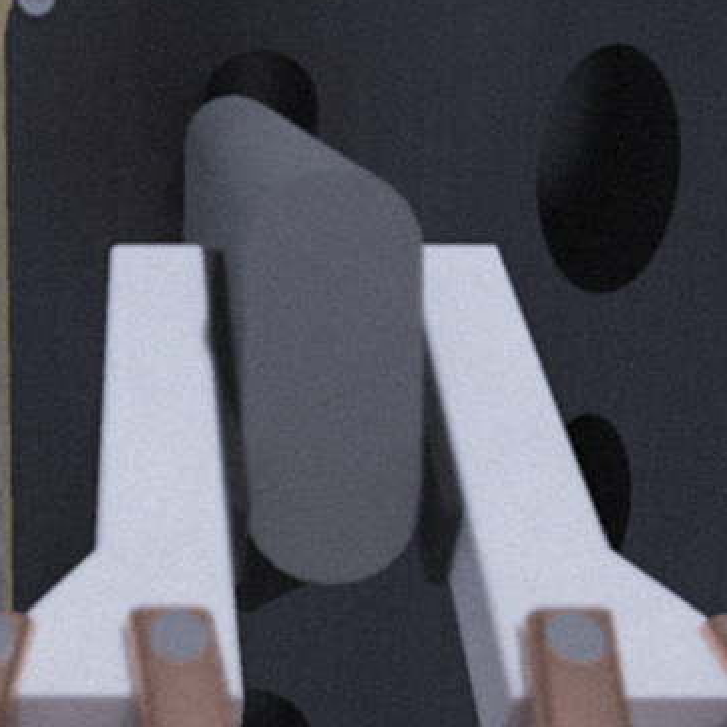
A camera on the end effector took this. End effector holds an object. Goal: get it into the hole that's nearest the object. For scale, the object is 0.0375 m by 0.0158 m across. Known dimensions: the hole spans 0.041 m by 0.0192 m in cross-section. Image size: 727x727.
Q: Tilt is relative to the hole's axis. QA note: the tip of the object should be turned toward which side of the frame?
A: Right
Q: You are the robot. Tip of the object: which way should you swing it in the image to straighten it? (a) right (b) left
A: a
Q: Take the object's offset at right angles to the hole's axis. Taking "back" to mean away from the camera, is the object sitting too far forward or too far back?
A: too far back
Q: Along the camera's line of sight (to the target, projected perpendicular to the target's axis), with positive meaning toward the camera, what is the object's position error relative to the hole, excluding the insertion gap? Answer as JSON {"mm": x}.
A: {"mm": -3}
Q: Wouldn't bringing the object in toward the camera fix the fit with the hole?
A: Yes
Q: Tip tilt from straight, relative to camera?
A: 9° away from the camera.
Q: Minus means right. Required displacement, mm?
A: -6 mm
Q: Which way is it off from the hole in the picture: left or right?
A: Left
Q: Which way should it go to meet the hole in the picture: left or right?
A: Right
